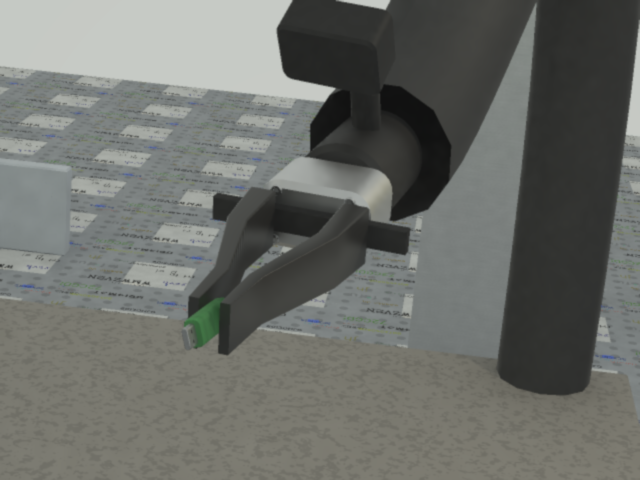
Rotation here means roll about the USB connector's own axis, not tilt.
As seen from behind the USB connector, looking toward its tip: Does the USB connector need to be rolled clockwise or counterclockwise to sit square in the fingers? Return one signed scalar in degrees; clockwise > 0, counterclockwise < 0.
-17
